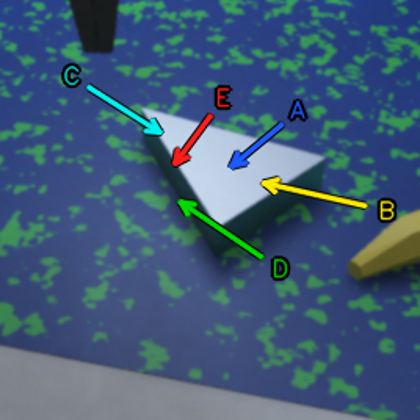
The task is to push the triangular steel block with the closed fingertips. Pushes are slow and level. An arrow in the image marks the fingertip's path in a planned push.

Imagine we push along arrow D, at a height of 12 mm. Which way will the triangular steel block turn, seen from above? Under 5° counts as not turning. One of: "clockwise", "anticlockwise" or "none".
clockwise
